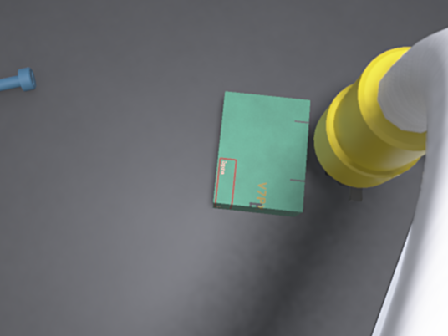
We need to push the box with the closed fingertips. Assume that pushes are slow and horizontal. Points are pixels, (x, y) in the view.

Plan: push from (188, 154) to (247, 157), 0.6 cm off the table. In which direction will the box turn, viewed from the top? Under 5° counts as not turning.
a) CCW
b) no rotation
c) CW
b

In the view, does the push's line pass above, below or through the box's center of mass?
Through it

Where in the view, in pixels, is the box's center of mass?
(260, 155)

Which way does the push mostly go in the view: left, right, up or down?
right
